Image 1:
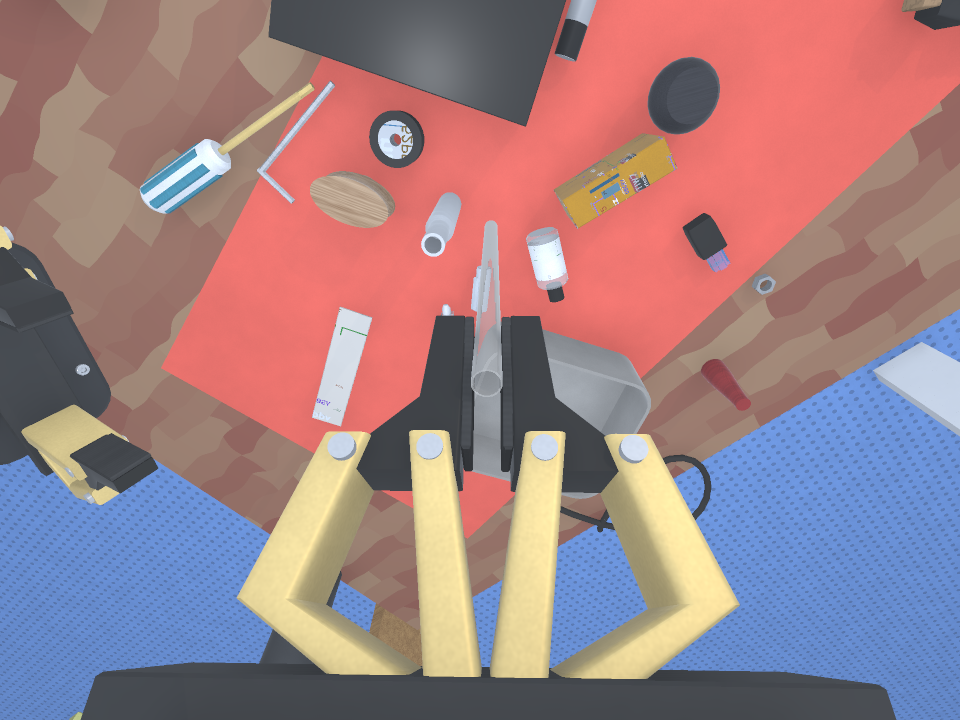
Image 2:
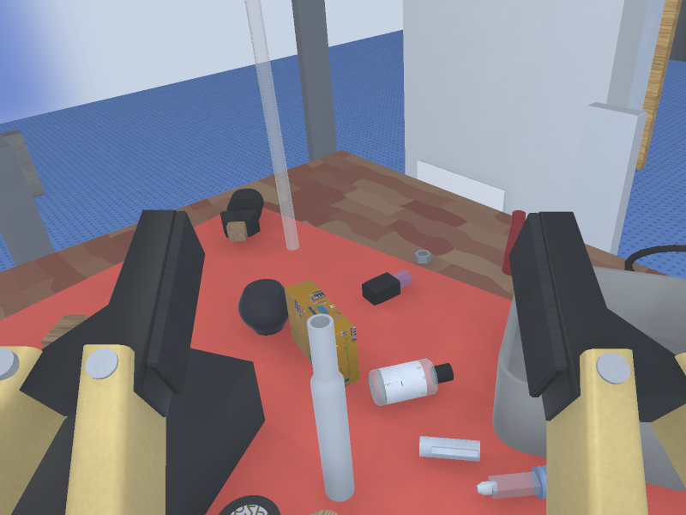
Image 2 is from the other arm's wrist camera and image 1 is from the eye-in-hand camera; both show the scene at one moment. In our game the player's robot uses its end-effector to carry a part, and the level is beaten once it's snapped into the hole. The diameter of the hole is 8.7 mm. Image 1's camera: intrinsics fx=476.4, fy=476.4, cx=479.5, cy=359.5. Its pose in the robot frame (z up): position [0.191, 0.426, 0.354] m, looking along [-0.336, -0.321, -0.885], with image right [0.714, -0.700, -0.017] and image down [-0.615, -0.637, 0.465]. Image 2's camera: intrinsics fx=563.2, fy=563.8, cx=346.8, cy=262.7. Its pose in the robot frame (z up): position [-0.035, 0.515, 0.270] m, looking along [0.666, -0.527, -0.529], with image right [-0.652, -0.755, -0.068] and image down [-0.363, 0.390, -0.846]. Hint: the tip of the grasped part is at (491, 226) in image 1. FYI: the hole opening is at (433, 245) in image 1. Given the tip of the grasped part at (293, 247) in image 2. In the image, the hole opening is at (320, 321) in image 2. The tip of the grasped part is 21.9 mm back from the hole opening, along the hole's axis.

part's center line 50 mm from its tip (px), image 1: (490, 254)
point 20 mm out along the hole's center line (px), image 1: (428, 255)
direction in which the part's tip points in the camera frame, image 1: [0.03, -0.45, 0.89]
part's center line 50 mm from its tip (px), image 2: (276, 145)
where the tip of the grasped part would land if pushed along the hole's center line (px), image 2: (298, 285)
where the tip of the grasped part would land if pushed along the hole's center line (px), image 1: (490, 217)
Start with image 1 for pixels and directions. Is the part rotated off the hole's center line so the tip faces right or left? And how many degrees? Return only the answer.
right, 1 degree
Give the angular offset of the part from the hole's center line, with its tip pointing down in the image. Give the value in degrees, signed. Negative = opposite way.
1
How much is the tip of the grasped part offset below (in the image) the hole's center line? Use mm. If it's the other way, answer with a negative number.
-13.7
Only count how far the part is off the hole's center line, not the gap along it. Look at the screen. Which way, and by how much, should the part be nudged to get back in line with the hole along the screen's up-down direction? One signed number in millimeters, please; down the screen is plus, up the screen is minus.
+13.7 mm
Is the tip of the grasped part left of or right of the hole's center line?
right
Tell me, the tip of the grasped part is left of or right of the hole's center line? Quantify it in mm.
right, 28.8 mm
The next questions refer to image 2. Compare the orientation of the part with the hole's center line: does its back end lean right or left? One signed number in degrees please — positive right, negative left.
-1
